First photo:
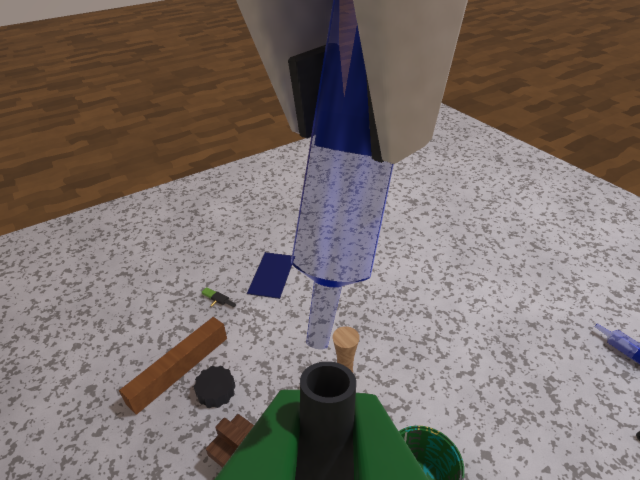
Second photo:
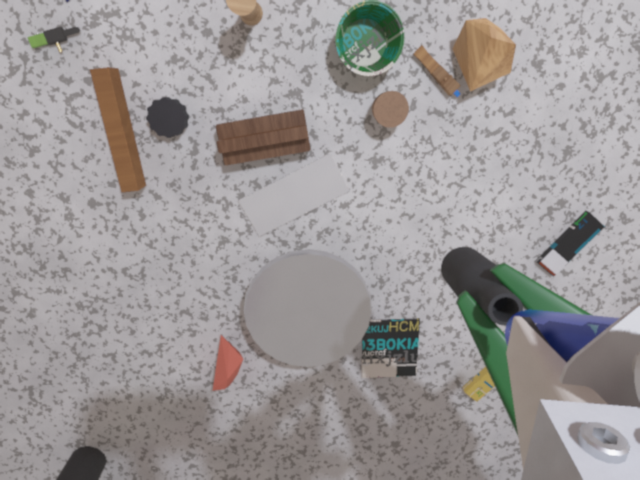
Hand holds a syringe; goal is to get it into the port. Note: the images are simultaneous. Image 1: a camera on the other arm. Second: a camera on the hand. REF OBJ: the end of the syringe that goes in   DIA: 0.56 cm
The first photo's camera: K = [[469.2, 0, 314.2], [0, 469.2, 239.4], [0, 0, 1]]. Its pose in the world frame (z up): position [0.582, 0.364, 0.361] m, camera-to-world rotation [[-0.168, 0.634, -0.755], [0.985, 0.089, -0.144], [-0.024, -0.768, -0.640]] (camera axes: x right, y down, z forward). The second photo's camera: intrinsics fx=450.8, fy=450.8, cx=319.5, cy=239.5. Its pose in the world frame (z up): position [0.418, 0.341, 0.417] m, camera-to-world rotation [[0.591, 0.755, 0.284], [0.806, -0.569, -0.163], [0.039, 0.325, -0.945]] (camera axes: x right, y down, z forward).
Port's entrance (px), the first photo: [328, 381]
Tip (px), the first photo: [317, 343]
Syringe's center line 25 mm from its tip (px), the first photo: [339, 223]
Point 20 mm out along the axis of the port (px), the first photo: [330, 305]
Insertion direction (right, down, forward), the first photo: [-0.01, 0.88, 0.47]
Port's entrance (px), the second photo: [505, 309]
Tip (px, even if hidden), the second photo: [516, 331]
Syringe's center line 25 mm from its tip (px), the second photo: [541, 338]
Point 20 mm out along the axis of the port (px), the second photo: [525, 328]
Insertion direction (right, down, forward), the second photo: [0.09, -0.16, 0.98]
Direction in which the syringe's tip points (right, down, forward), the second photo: [0.15, 0.12, 0.98]
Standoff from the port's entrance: 12.5 mm
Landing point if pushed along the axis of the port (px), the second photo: [505, 319]
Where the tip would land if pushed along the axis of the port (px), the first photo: [316, 389]
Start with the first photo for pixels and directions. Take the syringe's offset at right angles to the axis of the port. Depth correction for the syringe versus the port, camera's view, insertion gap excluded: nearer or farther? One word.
farther
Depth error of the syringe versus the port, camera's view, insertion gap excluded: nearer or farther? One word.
nearer
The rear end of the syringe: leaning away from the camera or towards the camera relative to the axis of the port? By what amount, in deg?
14 degrees away
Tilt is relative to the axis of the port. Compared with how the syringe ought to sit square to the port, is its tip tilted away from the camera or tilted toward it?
Toward it
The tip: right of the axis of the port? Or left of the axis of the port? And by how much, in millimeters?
2.5 mm left
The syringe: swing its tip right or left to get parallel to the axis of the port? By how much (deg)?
8 degrees right
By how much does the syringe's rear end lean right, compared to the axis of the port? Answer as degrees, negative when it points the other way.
+8
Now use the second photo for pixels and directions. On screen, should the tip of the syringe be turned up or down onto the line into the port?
up
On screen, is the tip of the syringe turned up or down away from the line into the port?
down
